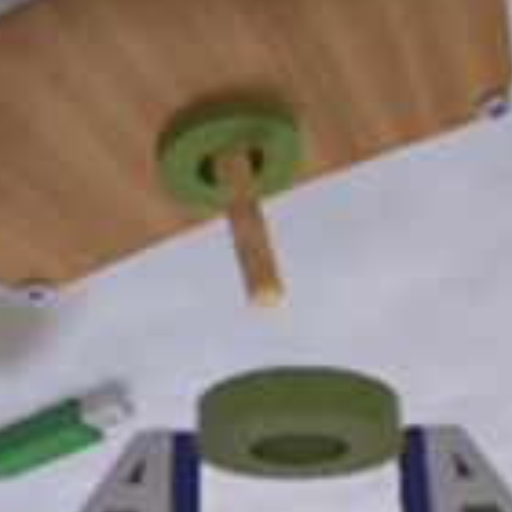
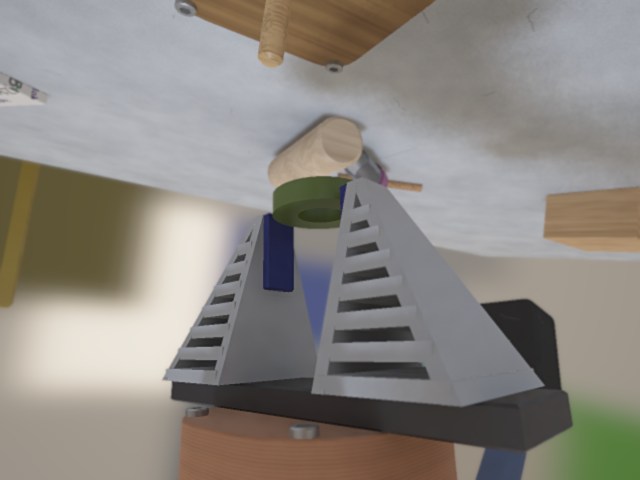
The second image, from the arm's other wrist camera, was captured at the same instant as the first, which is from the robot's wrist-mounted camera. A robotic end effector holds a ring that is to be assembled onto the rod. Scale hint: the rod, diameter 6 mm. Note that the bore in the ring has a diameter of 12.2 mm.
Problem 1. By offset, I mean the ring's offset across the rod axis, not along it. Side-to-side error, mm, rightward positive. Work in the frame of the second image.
17 mm

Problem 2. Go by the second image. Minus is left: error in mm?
17 mm

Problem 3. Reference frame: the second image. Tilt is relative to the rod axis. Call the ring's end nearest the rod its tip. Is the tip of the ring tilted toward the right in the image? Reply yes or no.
no

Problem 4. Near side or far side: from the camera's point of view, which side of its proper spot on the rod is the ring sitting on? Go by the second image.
Far side

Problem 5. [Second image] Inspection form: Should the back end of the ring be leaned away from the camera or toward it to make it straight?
The back end should be leaned 10° away from the camera.

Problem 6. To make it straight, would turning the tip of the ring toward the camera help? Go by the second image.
Yes
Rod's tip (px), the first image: (267, 301)
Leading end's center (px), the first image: (298, 406)
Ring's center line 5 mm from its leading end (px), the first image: (299, 445)
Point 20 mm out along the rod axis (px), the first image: (298, 416)
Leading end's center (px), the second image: (321, 194)
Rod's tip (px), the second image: (269, 63)
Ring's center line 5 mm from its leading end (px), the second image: (321, 213)
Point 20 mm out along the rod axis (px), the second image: (257, 146)
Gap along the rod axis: 27 mm
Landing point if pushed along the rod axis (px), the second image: (334, 96)
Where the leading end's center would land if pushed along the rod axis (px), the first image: (250, 230)
